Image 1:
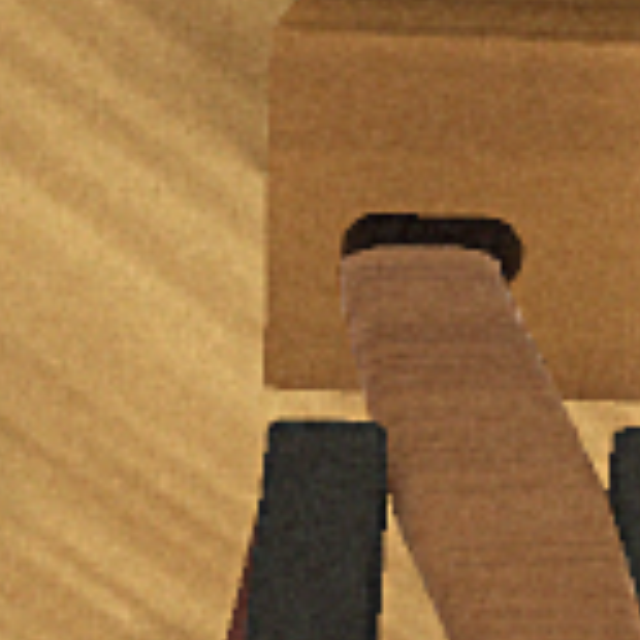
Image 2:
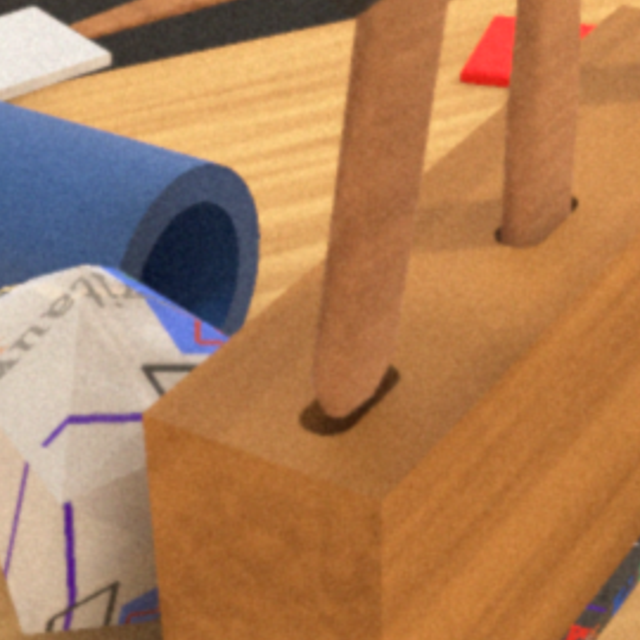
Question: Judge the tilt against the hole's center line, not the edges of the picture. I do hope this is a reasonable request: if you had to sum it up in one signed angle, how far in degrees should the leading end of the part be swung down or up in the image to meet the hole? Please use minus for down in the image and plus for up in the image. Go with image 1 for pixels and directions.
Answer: -4°
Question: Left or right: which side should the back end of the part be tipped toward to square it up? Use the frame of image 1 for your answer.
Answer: Left
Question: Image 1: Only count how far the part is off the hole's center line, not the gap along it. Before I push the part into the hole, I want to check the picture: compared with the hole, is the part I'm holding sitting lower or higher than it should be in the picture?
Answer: lower
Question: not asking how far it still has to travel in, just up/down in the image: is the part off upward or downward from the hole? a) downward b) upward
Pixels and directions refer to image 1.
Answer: a
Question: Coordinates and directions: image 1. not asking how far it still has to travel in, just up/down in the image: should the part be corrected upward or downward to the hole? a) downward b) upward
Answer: b
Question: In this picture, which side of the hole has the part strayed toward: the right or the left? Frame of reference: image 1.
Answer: It has strayed toward the left.
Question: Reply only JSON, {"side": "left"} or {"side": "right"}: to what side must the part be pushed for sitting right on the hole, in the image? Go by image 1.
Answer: {"side": "right"}
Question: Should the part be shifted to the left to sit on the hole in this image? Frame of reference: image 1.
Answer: No
